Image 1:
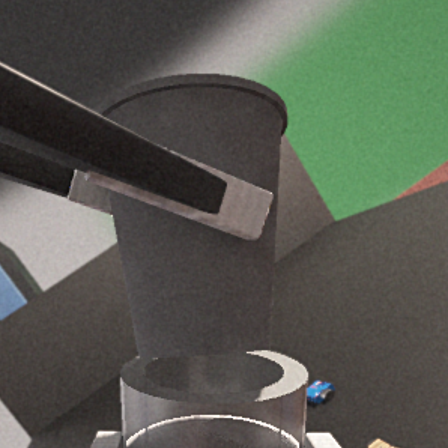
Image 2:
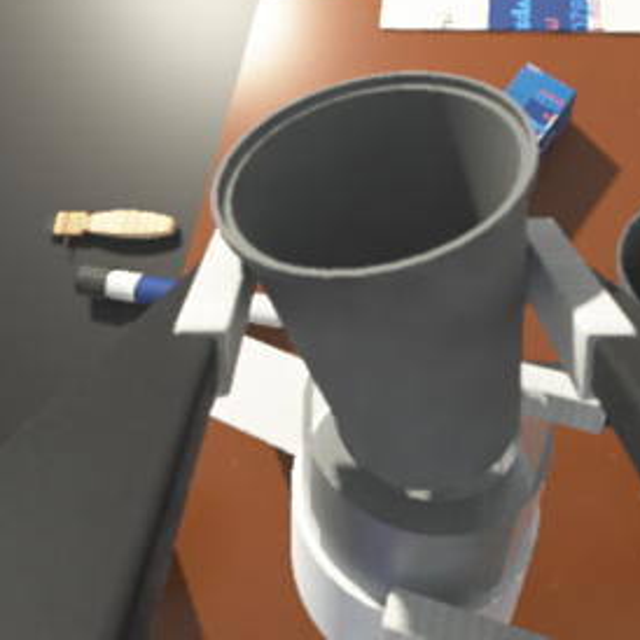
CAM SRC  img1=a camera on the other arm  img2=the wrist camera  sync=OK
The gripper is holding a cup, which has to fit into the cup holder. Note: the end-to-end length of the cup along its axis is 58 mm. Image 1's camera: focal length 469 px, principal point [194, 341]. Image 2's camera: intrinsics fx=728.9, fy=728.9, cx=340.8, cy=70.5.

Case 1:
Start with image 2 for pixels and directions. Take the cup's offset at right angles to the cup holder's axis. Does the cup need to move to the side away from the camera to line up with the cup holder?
Yes

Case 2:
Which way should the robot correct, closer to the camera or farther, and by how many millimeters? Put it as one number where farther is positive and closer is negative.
+2.4 mm

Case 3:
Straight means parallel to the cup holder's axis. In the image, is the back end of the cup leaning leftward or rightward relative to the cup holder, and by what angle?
Leftward, 15°

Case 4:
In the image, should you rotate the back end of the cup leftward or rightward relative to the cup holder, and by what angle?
Rightward, 15°

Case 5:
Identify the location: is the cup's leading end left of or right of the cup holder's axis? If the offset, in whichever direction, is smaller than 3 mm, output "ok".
ok

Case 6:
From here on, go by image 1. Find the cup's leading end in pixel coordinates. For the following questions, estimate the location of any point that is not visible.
[204, 353]

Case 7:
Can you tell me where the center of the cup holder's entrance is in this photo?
[213, 368]

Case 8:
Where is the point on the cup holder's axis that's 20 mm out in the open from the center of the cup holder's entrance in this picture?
[213, 292]

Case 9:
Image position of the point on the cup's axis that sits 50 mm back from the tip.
[191, 157]

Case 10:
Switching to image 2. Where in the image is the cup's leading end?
[429, 402]

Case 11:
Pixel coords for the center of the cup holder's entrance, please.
[426, 406]

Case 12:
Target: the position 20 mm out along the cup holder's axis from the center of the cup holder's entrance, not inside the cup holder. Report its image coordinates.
[437, 334]

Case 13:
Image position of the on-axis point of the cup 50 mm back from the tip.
[378, 194]

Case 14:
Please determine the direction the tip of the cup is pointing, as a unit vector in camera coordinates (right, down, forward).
[0.21, 0.86, 0.46]

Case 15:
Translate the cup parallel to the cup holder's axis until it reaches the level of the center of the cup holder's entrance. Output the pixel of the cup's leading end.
[427, 418]

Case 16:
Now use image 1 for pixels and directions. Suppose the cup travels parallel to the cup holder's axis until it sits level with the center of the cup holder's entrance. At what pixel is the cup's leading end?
[204, 369]

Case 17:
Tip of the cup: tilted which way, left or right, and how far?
4° to the right

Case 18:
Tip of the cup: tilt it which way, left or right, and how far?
4° to the left
